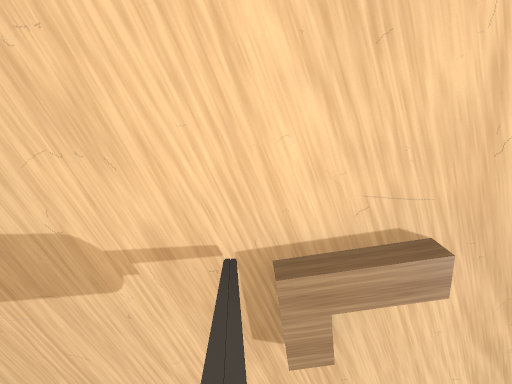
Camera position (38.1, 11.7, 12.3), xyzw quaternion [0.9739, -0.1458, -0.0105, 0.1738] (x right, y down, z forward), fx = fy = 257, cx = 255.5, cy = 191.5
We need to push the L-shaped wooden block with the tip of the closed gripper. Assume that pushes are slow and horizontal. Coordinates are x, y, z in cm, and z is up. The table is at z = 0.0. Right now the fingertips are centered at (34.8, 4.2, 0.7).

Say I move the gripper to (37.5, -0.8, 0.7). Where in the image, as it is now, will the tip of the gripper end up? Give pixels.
(301, 318)

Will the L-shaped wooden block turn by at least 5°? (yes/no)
yes

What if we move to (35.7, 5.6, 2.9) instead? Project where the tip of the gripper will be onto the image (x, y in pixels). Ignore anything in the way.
(236, 261)

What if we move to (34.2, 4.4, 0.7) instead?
(217, 260)

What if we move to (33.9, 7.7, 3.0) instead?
(176, 230)
